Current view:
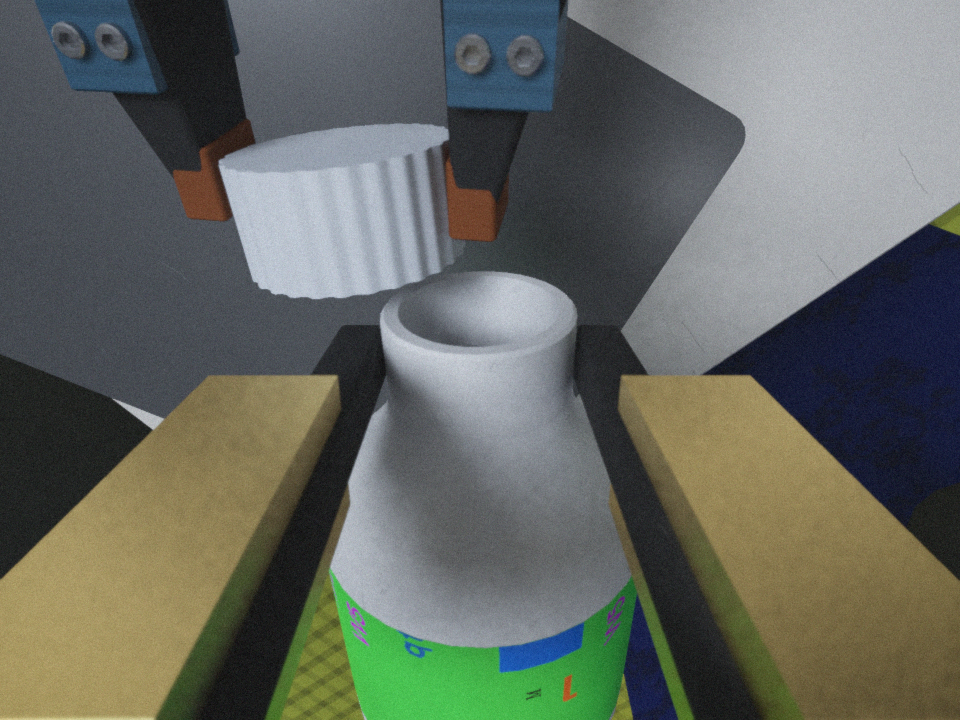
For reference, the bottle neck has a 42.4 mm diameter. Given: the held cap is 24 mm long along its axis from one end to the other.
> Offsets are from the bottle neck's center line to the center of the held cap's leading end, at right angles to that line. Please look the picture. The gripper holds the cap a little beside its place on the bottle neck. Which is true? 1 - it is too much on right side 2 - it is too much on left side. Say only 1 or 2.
2
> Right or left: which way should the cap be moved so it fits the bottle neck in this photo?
right
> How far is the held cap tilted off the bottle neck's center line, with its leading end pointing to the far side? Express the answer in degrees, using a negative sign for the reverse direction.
-1
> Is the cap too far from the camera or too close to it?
Too far from the camera, by 14.0 mm.
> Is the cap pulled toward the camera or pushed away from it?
pushed
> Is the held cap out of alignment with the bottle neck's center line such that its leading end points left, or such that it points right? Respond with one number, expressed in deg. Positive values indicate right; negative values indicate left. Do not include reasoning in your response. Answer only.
3
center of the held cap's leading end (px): (360, 254)
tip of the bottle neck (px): (478, 307)
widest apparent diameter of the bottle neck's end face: 189 px
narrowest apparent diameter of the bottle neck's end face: 83 px
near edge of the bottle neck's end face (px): (491, 354)
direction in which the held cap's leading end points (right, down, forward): [0.08, 0.86, 0.50]
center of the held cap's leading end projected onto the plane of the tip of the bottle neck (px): (365, 289)
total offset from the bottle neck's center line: 28.5 mm
